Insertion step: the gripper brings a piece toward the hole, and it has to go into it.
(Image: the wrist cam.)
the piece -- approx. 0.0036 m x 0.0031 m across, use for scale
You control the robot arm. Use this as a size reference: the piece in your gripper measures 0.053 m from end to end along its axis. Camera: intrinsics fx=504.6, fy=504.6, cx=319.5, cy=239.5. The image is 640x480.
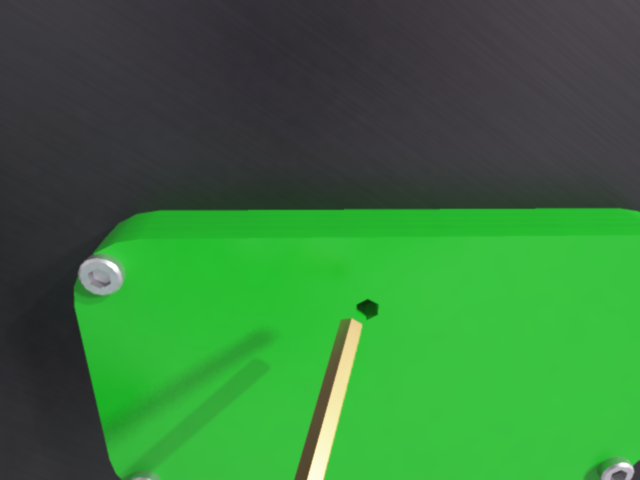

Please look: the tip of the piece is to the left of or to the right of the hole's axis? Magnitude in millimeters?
left, 2.8 mm

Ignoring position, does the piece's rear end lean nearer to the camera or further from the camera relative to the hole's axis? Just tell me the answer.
further

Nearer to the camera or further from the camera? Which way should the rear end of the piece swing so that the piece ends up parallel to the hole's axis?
nearer

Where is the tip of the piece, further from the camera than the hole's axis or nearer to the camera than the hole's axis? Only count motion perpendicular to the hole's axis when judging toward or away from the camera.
nearer

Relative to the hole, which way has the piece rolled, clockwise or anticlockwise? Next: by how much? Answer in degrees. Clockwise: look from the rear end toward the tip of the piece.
clockwise, 2 degrees

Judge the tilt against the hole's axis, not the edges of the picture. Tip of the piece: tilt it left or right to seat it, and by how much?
Left by 22°

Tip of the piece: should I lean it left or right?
Left.

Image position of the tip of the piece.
[351, 324]

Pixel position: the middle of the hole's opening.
[367, 309]

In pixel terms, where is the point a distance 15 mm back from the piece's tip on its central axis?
[324, 423]

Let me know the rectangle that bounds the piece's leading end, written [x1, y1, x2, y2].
[340, 317, 362, 330]

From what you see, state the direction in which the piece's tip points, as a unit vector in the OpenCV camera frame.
[0.26, -0.71, 0.65]

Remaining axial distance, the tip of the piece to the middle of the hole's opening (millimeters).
8.4 mm

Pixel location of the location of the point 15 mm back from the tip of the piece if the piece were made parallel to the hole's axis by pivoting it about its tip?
[364, 398]

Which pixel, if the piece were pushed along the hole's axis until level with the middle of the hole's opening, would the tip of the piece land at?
[346, 293]
